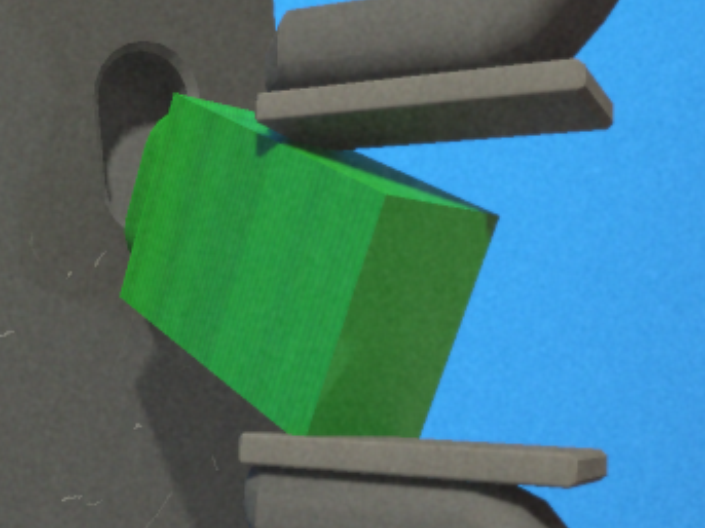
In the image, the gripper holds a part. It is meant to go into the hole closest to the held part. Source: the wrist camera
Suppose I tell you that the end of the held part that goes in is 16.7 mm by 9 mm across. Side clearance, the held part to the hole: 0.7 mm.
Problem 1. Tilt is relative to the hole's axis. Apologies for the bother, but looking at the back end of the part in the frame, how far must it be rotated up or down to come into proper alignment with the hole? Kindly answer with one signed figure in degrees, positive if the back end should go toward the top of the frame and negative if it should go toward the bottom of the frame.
+17°
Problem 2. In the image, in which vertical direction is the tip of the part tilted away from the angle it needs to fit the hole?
Up
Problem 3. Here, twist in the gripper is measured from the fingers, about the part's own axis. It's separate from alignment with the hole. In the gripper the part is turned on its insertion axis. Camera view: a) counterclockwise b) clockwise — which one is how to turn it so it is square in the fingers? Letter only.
b
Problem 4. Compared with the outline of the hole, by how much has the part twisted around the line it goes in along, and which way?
Clockwise, 13°.
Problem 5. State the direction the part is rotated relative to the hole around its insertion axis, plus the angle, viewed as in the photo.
clockwise, 13°
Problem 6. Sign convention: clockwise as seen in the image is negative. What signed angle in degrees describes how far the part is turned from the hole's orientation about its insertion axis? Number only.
-13
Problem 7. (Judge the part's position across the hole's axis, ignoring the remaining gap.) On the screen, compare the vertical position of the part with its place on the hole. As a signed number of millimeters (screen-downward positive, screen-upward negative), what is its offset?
+5 mm
